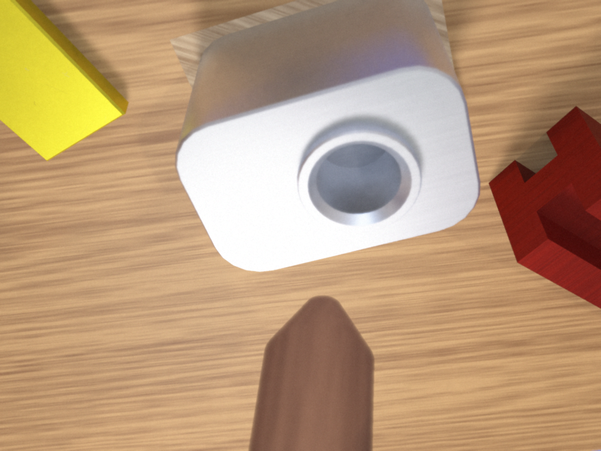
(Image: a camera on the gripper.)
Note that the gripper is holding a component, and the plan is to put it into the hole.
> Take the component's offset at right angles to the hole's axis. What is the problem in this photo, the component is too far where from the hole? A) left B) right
A
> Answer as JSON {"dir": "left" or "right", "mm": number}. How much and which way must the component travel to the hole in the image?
{"dir": "right", "mm": 8}
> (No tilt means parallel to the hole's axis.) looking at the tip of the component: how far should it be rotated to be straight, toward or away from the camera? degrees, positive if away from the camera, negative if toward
+5.7°
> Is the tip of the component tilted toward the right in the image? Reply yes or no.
yes
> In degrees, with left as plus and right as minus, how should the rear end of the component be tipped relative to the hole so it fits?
-6.2°
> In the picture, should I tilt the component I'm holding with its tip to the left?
Yes
